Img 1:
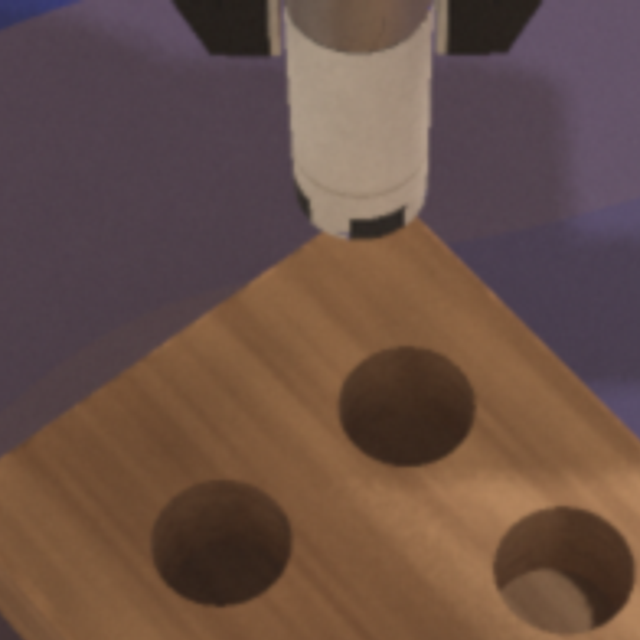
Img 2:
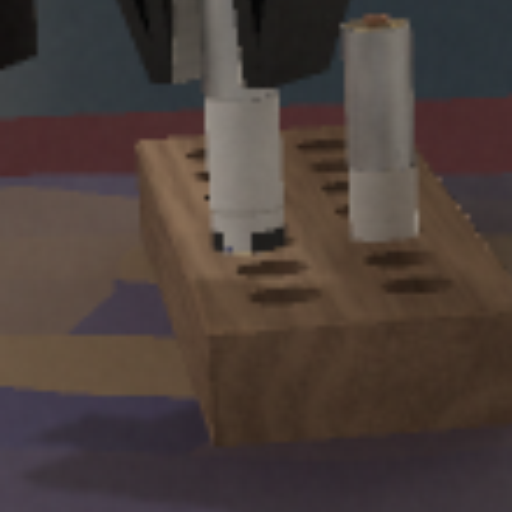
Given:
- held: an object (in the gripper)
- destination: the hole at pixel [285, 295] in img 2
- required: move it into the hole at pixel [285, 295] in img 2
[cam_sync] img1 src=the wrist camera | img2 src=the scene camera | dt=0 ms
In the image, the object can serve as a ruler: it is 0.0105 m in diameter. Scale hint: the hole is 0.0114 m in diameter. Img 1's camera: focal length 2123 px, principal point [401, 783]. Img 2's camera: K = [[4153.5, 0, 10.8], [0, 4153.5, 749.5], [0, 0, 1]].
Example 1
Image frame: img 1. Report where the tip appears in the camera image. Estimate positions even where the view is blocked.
[360, 188]
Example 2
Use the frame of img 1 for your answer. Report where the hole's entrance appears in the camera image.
[406, 406]
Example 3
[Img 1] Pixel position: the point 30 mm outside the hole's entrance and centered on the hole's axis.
[412, 180]
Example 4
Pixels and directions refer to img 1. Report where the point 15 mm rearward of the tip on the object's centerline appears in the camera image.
[359, 60]
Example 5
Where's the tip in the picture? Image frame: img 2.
[249, 247]
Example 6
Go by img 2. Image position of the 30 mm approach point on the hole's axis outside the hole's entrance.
[275, 92]
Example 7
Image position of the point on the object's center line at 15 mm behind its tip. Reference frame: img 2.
[243, 143]
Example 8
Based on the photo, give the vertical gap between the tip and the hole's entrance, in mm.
10.2
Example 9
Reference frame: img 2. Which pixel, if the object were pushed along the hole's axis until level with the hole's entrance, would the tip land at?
[253, 318]
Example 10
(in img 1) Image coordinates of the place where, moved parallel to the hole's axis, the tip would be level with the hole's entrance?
[361, 262]
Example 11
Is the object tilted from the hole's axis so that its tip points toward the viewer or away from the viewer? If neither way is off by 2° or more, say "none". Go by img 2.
none
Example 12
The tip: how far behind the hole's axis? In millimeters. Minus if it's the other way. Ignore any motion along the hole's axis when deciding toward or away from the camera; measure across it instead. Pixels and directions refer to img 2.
-13.5
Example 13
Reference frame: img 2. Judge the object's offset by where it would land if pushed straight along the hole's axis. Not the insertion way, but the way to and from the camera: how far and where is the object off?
13.5 mm too close to the camera
